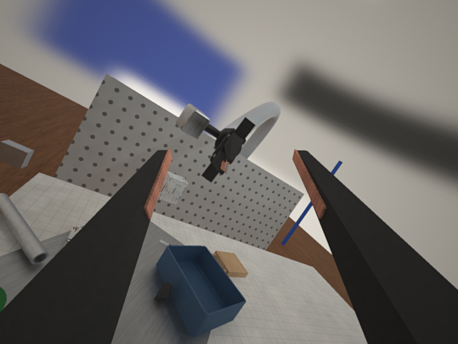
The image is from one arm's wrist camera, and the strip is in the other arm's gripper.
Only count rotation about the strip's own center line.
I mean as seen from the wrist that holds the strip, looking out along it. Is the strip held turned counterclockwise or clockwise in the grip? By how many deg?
Clockwise, 26 deg
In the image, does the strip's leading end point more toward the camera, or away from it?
Toward
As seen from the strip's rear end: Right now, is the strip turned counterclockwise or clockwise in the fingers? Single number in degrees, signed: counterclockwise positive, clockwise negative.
-26
